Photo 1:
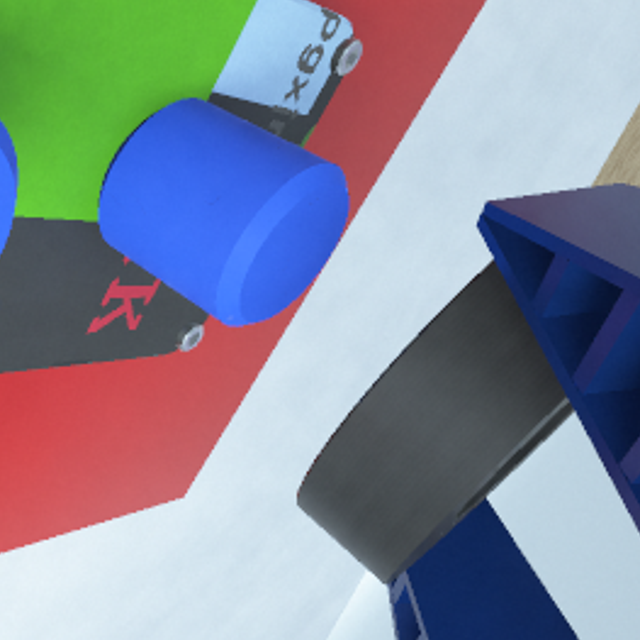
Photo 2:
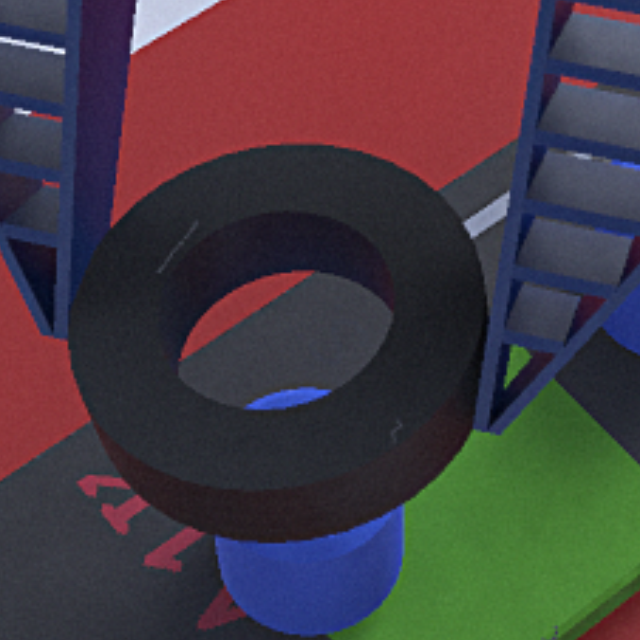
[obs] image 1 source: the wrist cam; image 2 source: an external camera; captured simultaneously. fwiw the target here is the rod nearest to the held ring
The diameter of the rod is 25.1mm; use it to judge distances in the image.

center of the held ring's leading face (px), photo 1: (442, 360)
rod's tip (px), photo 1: (294, 255)
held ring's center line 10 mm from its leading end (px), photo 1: (527, 419)
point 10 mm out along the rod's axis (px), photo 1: (363, 296)
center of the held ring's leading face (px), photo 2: (291, 365)
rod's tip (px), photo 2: (303, 465)
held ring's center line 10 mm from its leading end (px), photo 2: (277, 316)
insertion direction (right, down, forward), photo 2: [-0.01, 0.54, 0.84]
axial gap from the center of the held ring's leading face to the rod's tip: 21.4 mm
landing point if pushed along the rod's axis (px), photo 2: (299, 454)
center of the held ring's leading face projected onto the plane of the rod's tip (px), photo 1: (286, 266)

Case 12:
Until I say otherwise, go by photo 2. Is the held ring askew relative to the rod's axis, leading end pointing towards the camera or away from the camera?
towards

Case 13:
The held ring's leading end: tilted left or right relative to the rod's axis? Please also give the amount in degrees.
right, 6°

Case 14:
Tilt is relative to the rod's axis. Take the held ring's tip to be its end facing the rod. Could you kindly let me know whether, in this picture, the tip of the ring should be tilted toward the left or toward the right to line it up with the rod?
The tip should be tilted toward the left.

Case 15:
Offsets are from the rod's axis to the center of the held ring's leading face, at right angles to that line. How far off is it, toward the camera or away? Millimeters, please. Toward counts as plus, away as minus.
-1.7 mm

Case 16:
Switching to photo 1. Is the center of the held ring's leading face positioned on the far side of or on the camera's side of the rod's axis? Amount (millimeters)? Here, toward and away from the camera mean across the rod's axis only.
camera's side, 0.3 mm
